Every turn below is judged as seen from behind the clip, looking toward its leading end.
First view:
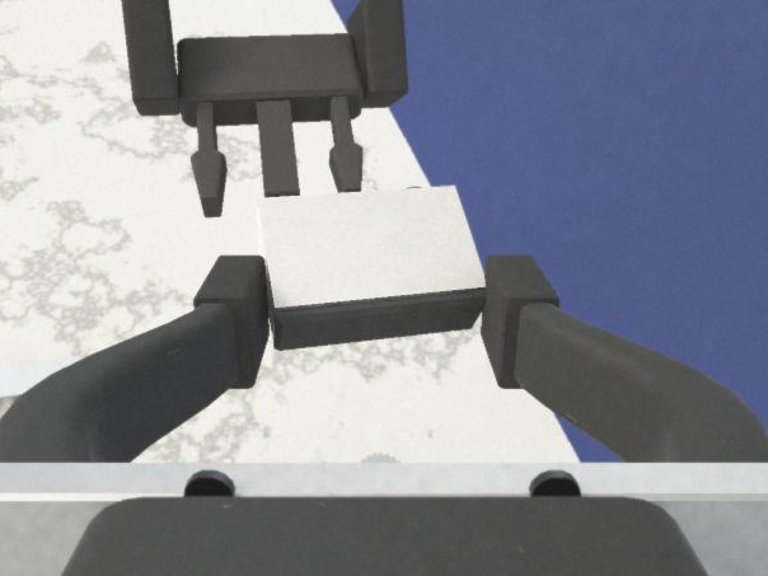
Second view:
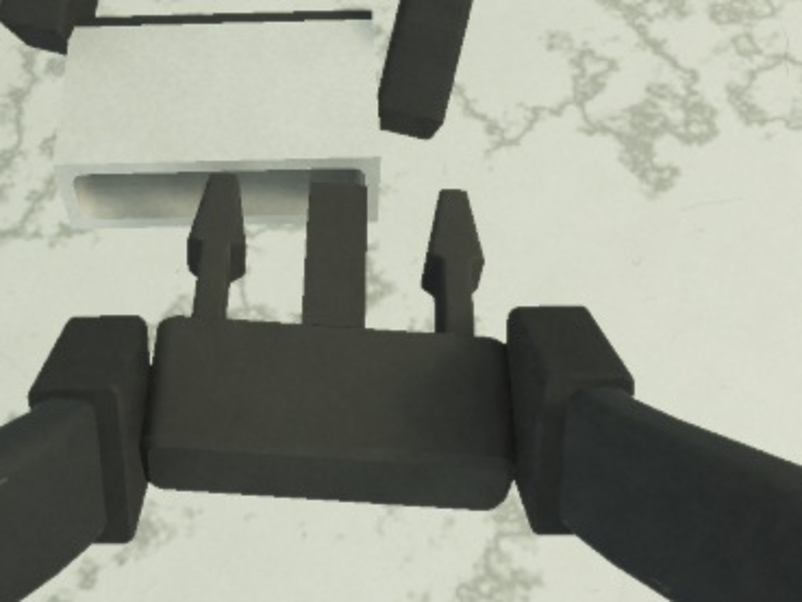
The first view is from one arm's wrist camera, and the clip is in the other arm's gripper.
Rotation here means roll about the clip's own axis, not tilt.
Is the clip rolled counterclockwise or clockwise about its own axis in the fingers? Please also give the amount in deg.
clockwise, 4.4°
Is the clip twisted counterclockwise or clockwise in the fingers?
clockwise
